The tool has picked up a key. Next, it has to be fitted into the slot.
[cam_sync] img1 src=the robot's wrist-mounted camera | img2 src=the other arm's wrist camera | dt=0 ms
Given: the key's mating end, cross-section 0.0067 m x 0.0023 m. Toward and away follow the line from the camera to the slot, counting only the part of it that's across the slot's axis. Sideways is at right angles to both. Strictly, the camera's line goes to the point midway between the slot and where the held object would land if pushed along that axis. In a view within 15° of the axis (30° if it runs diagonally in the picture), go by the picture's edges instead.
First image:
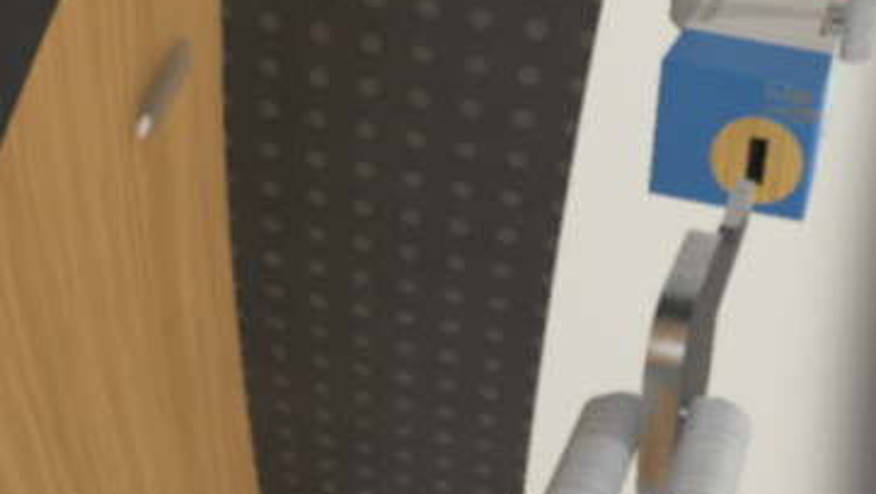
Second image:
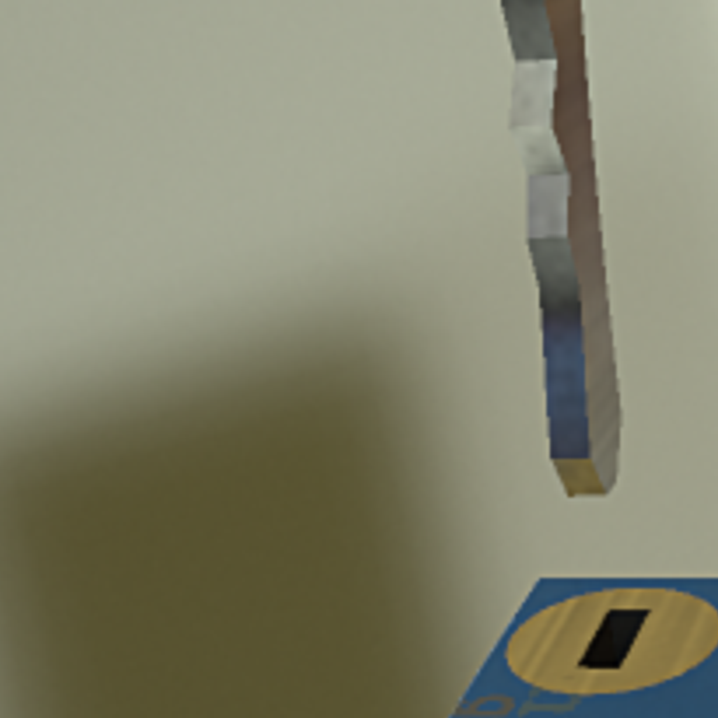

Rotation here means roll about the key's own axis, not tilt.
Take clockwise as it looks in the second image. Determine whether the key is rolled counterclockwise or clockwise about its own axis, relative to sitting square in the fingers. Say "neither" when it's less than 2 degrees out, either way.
clockwise

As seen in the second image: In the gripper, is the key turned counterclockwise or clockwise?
clockwise
